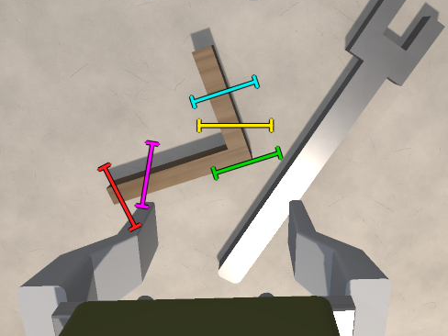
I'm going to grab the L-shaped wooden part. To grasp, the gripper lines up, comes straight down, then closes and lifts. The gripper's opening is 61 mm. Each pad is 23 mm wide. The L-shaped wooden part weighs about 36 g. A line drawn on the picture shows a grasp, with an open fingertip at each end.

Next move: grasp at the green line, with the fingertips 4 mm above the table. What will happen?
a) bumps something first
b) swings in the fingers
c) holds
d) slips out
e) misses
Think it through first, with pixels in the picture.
Open fingertips: (214, 173) and (279, 152)
Way in: a finger hits the L-shaped wooden part at (207, 167).
Answer: a
